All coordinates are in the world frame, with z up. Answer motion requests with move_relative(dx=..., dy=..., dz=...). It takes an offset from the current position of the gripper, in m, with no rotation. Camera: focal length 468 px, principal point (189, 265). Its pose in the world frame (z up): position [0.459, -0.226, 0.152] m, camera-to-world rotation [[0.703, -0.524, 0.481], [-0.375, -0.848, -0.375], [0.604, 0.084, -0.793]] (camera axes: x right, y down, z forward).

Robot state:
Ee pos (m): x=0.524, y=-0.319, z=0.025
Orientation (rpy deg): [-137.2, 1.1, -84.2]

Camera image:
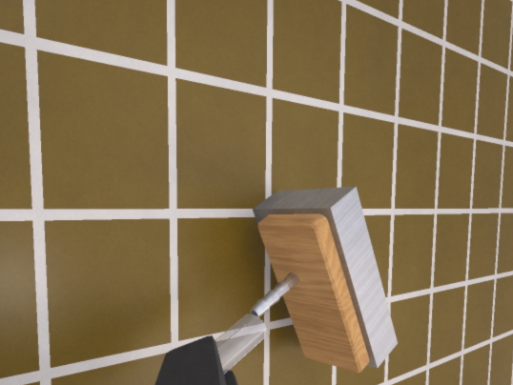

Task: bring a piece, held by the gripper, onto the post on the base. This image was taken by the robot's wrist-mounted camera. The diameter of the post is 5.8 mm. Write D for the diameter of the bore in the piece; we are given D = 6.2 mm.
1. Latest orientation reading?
[-137.2, 1.1, -84.2]

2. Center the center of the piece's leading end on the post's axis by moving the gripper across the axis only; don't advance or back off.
move_relative(dx=0.000, dy=0.001, dz=-0.005)
